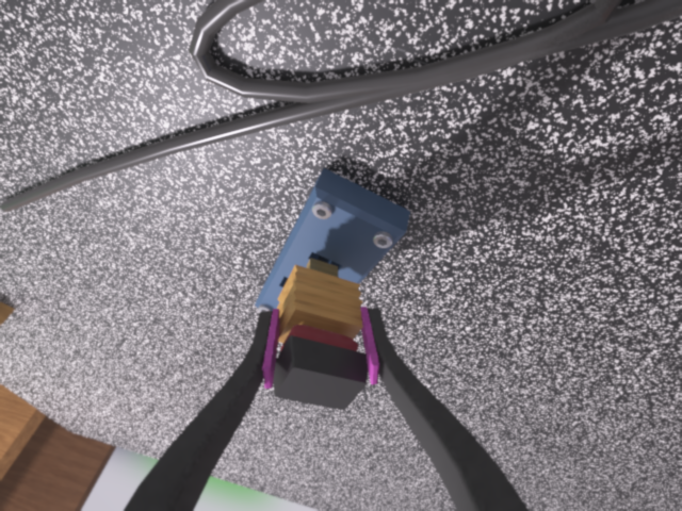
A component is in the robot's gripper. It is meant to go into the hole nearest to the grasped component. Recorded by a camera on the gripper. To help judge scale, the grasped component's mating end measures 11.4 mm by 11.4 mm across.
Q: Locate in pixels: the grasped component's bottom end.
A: (318, 271)
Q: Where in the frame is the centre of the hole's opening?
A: (321, 267)
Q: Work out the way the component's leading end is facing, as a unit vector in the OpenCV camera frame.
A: [-0.06, -0.64, 0.77]
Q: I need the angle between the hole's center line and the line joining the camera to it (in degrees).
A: 54°
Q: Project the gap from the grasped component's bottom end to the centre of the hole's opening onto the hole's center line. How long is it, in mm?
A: 2.7 mm
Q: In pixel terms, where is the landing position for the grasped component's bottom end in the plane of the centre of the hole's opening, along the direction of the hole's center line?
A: (320, 266)
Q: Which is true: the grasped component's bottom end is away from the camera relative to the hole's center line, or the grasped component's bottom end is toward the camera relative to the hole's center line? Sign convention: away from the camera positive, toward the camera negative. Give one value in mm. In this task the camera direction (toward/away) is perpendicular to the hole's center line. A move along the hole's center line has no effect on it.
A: 0.0
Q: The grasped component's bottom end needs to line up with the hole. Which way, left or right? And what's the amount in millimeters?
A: right, 0.6 mm
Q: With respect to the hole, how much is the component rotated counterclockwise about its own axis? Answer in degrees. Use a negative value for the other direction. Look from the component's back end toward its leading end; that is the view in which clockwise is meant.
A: -1
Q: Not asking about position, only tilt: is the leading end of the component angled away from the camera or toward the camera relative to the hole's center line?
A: away
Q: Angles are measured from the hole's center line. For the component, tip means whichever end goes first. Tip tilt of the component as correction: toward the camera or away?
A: As correction, the tip should be tilted 15° toward the camera.
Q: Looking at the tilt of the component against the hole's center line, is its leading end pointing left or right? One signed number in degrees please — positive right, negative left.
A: -13
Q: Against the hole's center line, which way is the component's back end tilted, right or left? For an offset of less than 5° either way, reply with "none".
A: right
